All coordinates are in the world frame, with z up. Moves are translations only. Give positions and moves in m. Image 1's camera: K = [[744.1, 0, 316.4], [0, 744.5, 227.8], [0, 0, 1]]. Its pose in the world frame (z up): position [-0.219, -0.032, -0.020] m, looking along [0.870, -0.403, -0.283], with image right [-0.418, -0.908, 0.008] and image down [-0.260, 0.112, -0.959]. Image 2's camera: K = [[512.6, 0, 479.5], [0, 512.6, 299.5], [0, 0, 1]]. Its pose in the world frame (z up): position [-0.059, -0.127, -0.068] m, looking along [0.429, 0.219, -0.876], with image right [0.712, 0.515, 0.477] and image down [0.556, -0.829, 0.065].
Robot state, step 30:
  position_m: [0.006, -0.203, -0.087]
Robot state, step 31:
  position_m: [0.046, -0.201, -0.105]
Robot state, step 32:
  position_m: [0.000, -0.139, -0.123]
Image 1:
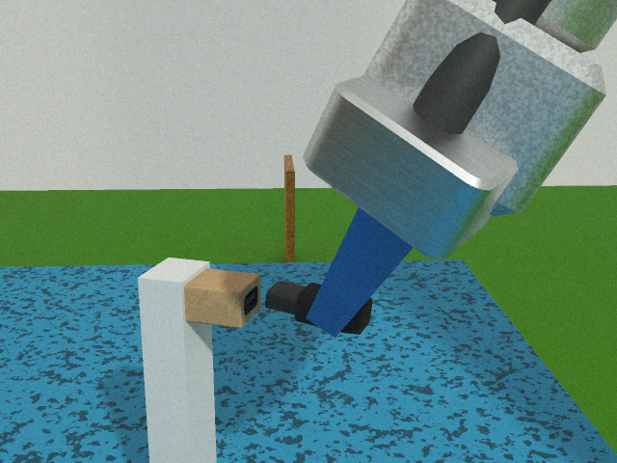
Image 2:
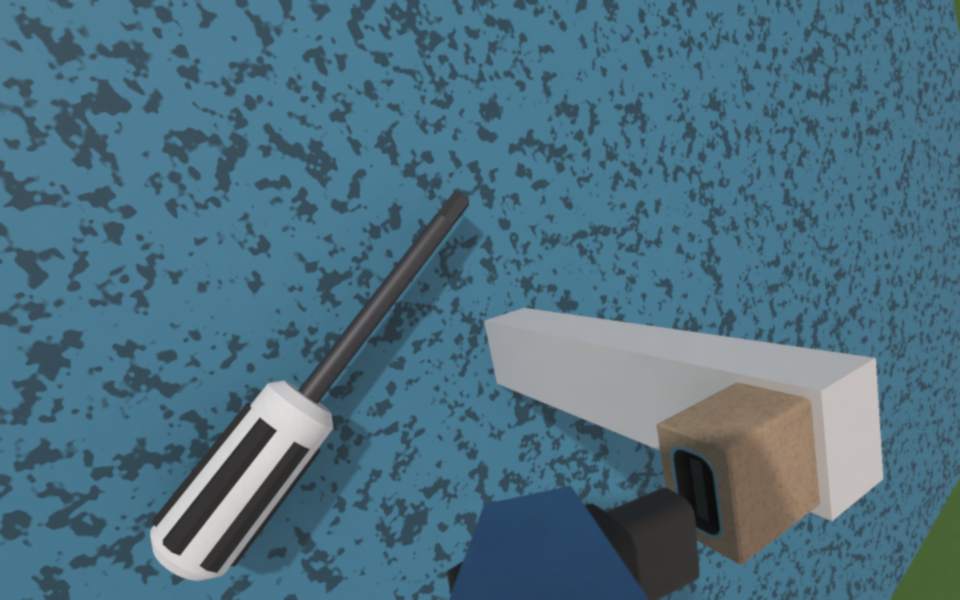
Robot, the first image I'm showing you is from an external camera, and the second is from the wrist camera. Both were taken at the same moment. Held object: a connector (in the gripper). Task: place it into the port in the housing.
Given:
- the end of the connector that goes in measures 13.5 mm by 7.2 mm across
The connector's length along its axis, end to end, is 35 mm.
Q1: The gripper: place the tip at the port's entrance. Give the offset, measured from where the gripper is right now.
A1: [0.003, 0.007, -0.003]
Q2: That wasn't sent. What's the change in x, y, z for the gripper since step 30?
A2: [-0.006, 0.064, -0.036]
